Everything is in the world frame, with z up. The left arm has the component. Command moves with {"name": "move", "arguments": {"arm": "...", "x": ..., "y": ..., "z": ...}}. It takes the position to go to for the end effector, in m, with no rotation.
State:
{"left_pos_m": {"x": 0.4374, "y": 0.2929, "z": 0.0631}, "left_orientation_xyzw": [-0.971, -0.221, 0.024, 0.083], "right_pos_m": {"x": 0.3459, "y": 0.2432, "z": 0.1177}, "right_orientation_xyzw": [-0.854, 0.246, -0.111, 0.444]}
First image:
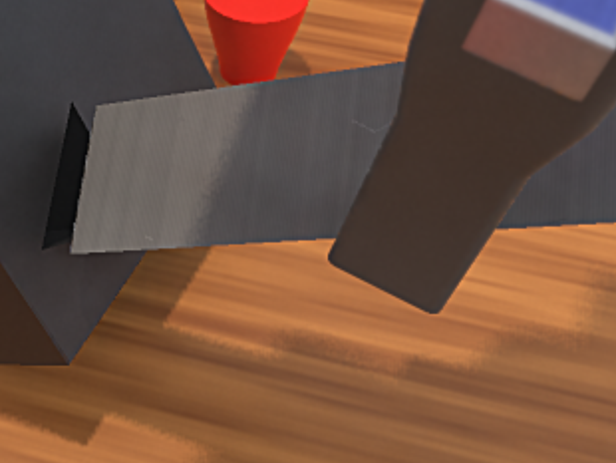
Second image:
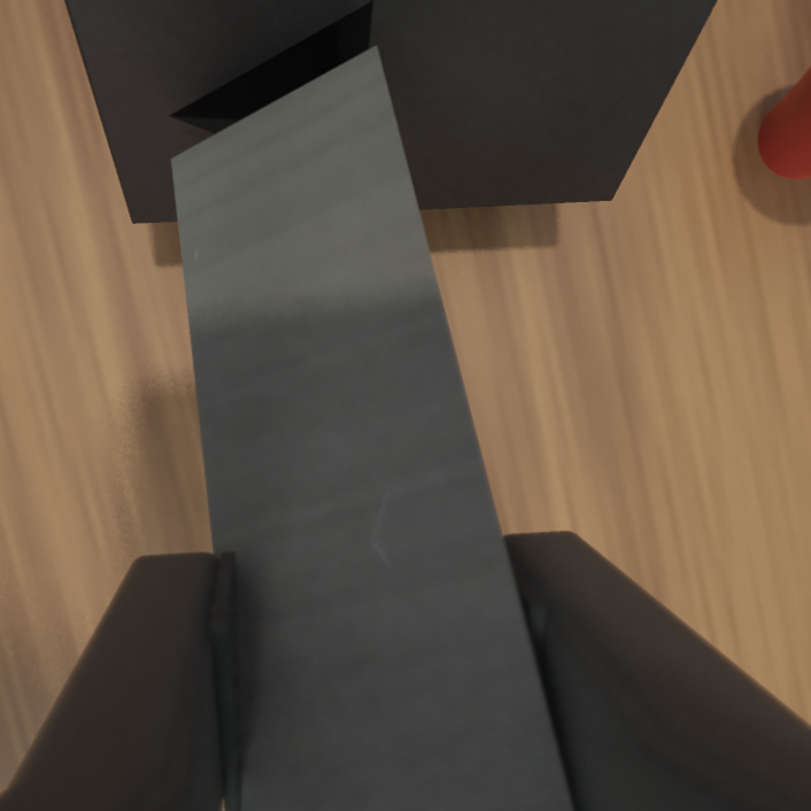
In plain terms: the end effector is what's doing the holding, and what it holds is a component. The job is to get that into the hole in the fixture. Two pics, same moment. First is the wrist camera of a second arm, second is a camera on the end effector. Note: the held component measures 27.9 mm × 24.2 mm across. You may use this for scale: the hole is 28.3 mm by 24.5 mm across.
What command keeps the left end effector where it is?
{"name": "move", "arguments": {"arm": "left", "x": 0.4374, "y": 0.2929, "z": 0.0631}}
